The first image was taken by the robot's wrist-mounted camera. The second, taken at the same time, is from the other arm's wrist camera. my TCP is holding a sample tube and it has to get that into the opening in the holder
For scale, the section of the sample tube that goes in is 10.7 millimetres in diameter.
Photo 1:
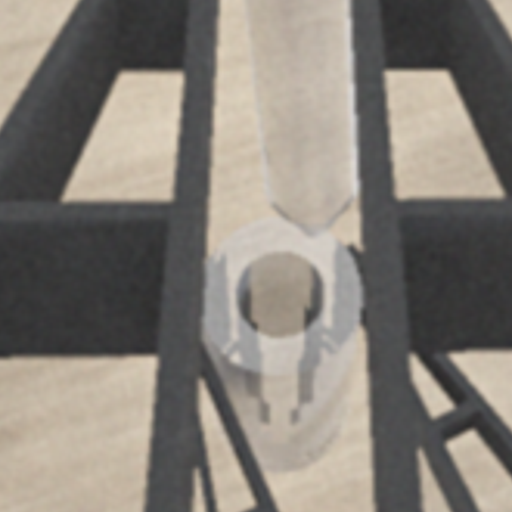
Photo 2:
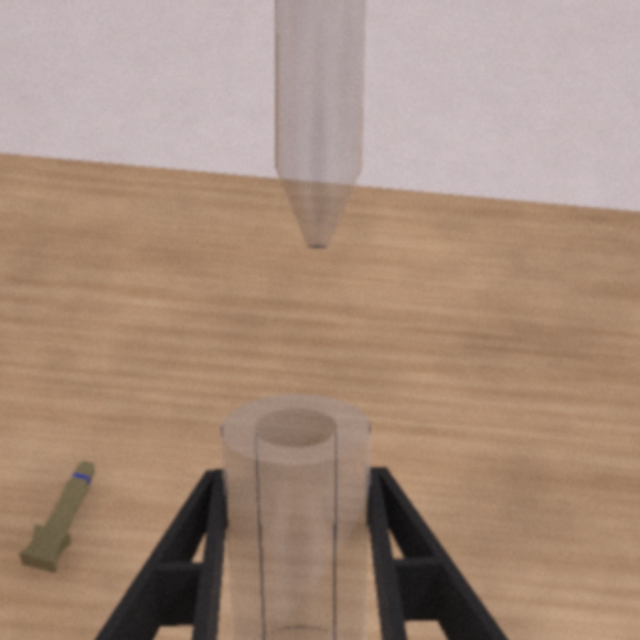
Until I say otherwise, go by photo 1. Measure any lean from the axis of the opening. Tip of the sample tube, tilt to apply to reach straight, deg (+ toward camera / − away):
-10°
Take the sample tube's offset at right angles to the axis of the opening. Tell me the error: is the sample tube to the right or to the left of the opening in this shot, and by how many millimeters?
To the right, 4.1 millimeters
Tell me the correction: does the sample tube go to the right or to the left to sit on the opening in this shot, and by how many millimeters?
To the left, 4.1 millimeters
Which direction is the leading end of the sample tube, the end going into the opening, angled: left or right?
right
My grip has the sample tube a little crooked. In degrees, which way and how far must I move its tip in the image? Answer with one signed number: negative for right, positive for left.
3°
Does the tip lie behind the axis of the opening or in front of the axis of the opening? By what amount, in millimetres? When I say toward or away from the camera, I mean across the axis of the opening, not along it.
in front, 1.4 mm
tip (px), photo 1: (315, 227)
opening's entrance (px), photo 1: (280, 294)
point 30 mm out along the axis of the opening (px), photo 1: (280, 207)
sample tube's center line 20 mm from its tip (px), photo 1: (307, 131)
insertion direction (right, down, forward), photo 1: [-0.04, 0.56, 0.83]
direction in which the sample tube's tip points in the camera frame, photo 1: [0.02, 0.69, 0.72]
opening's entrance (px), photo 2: (295, 427)
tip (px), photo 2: (317, 246)
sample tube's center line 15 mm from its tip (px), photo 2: (319, 121)
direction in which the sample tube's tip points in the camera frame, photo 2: [-0.01, 0.94, 0.34]
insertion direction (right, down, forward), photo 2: [0.00, 0.86, 0.51]
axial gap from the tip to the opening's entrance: 27.3 mm
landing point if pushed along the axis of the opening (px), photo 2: (318, 437)
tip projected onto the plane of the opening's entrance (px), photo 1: (311, 304)
